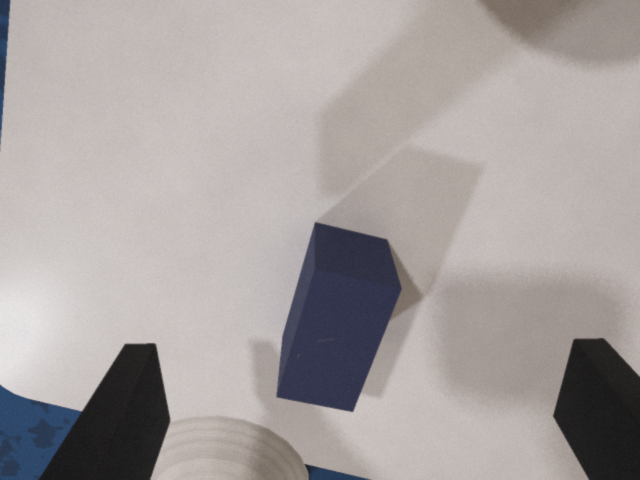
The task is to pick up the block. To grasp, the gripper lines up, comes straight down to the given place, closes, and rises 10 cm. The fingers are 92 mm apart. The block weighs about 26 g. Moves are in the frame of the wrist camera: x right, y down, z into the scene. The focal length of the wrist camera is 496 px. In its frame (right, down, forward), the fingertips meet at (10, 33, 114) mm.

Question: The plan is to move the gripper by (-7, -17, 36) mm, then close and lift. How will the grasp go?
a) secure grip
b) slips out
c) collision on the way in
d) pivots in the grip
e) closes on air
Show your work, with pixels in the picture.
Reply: Open fingertips: (178, 294) and (482, 291)
Their height above the table: 9 mm
Way in: clear.
The fingers overlap it by 20 mm from their tips.
Width at the pads: 28 mm
Once gripped, the pads press on it head-on.
Weight: about 26 g
Center of mass: (333, 315), 5 mm horizontally from the middle of where it's gripped
The pads can hold that.
Answer: a
